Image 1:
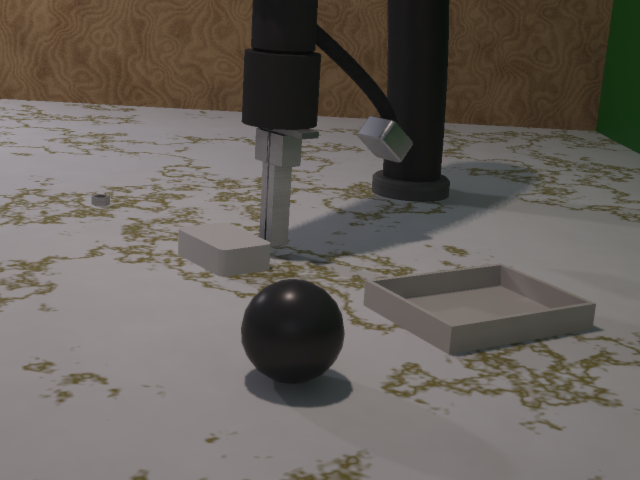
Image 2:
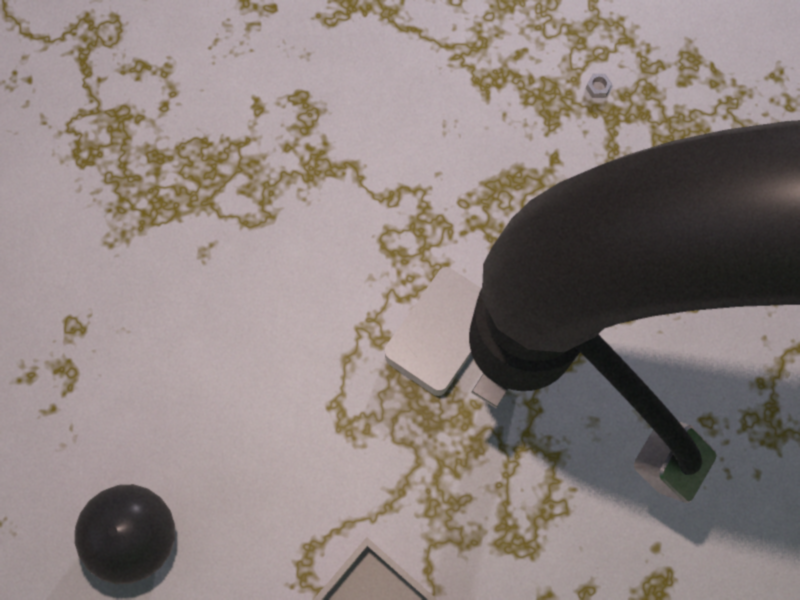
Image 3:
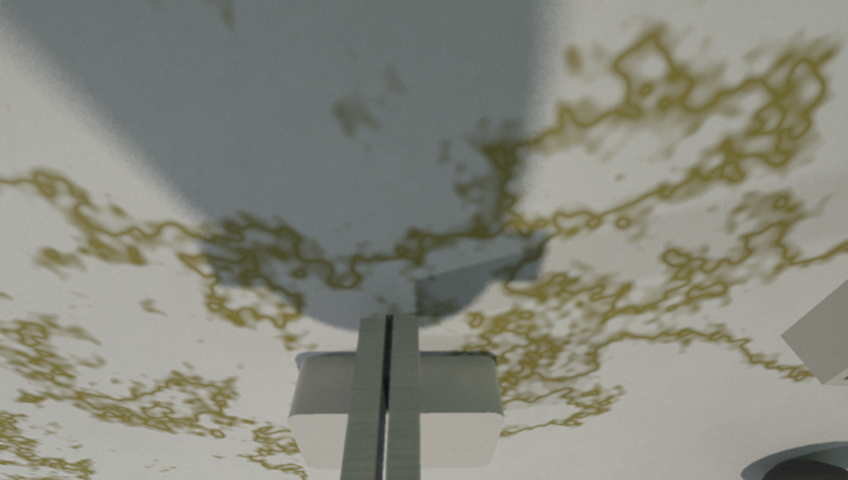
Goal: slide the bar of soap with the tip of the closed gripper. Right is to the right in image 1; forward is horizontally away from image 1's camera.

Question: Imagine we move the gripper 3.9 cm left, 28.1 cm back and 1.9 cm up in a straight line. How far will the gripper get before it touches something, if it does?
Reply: About 2.7 cm
